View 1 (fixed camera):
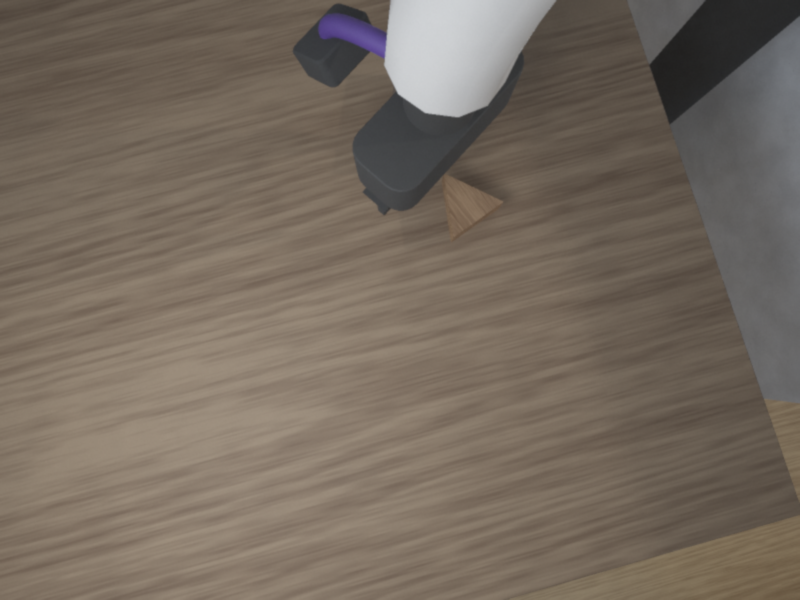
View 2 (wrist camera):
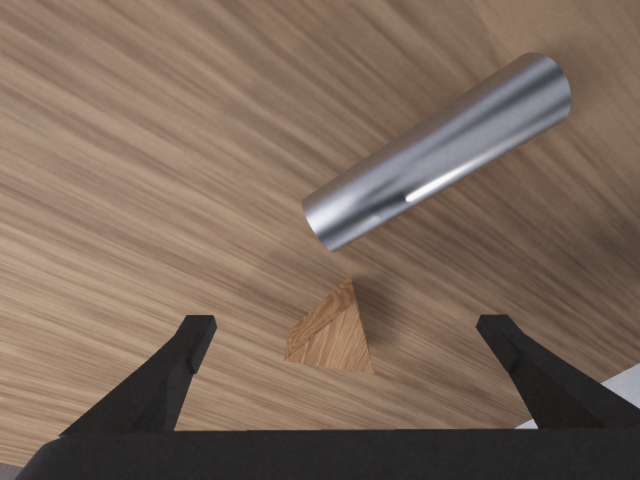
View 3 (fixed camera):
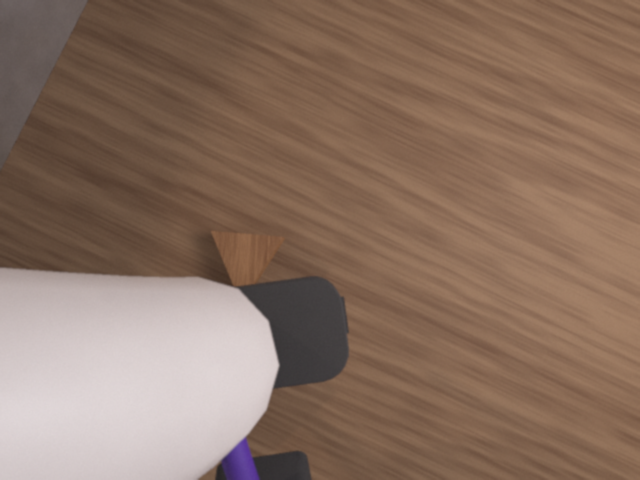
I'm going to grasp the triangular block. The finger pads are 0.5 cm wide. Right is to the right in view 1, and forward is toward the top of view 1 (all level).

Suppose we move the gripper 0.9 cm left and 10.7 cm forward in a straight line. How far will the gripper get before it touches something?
All the way
